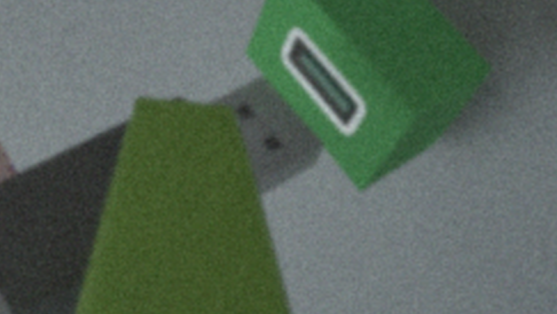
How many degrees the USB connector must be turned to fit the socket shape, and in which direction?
3.9° clockwise
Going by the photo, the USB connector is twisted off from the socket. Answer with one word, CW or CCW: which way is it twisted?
CCW
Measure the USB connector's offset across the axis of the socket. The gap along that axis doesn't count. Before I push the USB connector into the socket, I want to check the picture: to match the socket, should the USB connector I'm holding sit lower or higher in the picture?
higher
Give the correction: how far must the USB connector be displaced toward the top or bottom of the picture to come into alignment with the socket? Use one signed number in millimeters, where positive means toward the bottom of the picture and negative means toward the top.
-2 mm
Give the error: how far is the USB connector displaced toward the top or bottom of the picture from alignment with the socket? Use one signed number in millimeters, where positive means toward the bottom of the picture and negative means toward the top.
+2 mm
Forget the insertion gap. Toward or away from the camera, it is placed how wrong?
Too much toward the camera
